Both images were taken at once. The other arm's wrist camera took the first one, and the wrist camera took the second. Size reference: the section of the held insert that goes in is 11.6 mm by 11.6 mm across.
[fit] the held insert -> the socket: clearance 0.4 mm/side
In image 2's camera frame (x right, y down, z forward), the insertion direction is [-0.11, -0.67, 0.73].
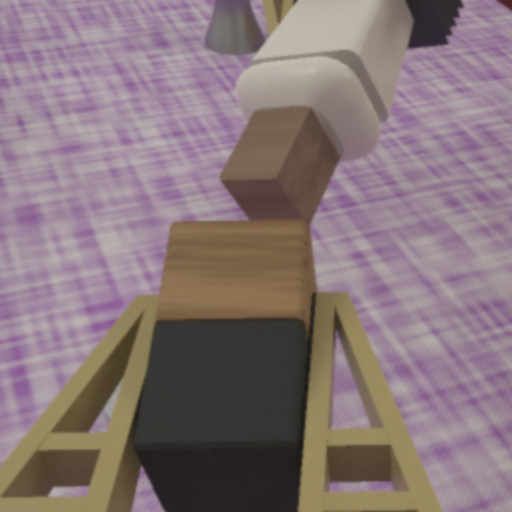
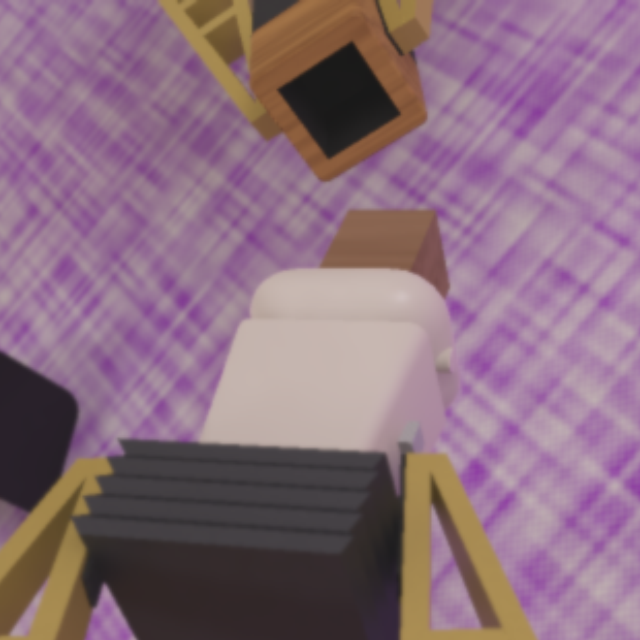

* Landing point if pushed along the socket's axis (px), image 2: [389, 164]
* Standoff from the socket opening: 22.7 mm
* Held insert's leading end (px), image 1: [264, 203]
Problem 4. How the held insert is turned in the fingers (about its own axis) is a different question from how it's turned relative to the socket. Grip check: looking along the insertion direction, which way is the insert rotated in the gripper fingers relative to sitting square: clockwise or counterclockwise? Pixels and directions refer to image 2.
Counterclockwise
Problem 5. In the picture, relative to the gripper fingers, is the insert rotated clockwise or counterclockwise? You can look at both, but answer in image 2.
It's rotated counterclockwise.
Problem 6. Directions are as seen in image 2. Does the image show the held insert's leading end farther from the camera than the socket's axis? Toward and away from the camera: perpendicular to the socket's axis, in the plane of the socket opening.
Yes
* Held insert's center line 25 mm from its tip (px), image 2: [345, 371]
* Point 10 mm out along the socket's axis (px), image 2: [342, 134]
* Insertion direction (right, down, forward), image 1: [0.02, 0.82, -0.57]
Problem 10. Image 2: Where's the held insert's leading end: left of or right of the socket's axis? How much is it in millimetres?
5.8 mm right
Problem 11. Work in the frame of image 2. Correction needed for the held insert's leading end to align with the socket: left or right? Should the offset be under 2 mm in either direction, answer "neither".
Left
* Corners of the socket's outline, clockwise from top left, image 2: [276, 89], [352, 40], [401, 114], [328, 160]
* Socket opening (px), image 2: [340, 102]
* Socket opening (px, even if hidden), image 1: [248, 263]
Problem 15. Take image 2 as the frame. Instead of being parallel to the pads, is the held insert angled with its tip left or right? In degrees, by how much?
14 degrees right
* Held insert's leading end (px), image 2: [401, 246]
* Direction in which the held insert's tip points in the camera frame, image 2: [0.22, -0.71, 0.66]
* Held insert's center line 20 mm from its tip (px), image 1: [307, 115]
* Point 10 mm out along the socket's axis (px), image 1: [253, 210]
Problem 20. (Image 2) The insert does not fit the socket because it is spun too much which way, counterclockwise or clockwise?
clockwise
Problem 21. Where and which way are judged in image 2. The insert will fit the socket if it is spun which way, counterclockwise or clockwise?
counterclockwise
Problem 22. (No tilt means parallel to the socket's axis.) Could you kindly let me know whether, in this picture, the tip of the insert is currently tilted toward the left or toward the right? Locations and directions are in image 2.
The tip is tilted toward the right.
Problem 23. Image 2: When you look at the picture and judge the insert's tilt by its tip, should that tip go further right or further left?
The tip should go further left.
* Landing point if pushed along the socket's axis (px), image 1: [254, 314]
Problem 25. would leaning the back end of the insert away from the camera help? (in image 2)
no
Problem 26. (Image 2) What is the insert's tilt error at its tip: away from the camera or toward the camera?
The tip is off by 4° toward the camera.
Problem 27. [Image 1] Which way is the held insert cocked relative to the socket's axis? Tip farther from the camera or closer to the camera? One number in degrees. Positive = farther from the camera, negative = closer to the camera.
9
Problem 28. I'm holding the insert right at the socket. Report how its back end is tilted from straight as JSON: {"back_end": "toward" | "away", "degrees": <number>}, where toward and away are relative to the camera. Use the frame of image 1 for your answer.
{"back_end": "toward", "degrees": 9}
